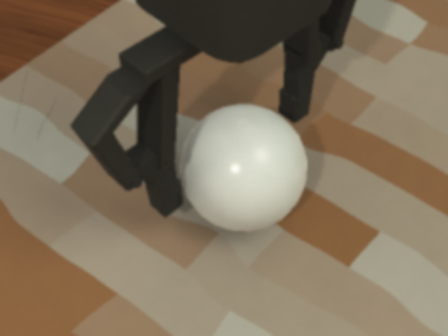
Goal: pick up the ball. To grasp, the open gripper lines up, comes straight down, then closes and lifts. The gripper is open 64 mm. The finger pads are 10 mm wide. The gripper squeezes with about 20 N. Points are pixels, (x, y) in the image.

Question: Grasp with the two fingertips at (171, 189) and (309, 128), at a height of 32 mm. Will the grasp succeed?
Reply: Yes.
